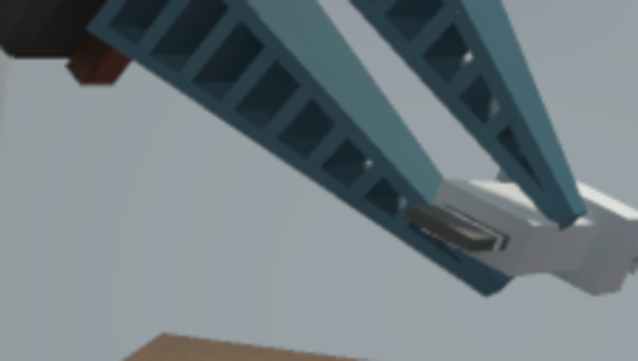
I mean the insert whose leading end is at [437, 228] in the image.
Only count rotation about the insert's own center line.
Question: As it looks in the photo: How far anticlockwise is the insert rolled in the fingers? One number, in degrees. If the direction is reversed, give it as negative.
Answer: 25

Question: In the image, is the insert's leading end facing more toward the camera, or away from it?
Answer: Toward

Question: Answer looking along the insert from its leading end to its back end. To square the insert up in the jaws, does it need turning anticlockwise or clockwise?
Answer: Clockwise

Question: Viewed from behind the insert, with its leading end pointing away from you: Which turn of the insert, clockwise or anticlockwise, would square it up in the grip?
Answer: Anticlockwise

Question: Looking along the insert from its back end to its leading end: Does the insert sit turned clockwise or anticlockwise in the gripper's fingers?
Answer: Clockwise
